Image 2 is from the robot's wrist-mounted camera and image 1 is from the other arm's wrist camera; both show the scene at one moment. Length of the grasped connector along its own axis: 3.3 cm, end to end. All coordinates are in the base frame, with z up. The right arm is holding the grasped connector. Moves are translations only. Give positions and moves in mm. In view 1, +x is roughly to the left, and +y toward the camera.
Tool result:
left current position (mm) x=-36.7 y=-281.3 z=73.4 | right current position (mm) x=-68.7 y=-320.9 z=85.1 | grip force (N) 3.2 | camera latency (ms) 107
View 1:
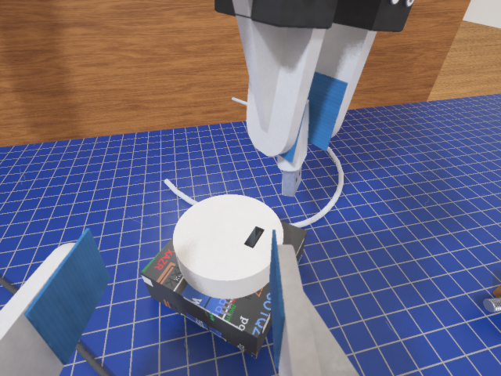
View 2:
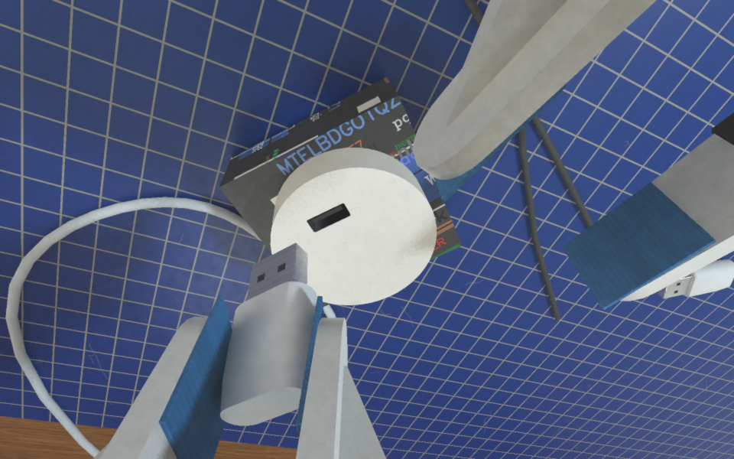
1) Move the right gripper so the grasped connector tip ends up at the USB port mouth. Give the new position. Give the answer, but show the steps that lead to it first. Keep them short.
Now at x=-68.7 y=-320.9 z=85.1
Move by x=14.1 y=0.2 z=-29.5
x: -68.7 + 14.1 = -54.6
y: -320.9 + 0.2 = -320.7
z: 85.1 - 29.5 = 55.6
=> x=-54.6 y=-320.7 z=55.6

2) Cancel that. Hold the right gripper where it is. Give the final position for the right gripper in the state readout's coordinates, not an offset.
x=-68.7 y=-320.9 z=85.1

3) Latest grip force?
3.2 N
